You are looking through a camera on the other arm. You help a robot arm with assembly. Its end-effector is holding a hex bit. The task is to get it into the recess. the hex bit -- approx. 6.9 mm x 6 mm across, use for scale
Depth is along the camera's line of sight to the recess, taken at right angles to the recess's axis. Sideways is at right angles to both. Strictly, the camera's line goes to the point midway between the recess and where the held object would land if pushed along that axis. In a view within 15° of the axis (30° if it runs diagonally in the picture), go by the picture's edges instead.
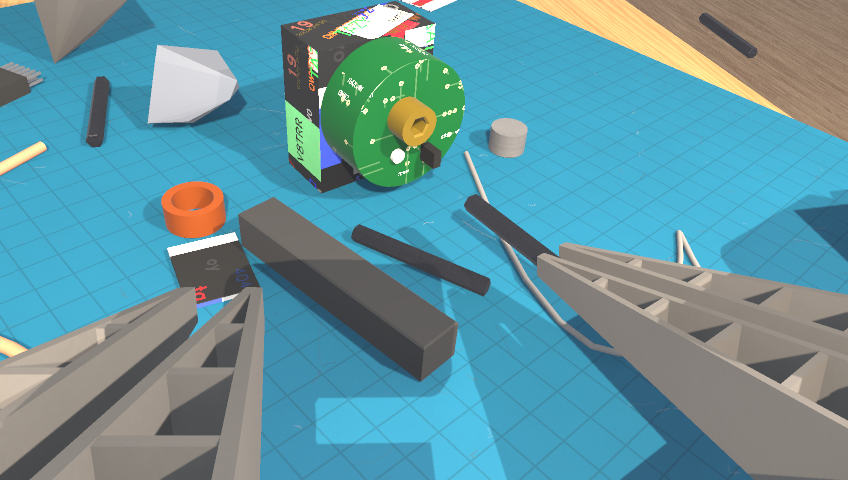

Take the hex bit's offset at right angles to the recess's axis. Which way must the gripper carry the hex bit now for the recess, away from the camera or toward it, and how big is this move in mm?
Toward the camera, 10 mm.
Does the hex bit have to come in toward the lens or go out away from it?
in
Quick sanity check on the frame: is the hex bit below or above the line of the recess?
Below
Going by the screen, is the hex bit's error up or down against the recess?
The error is down on the screen.
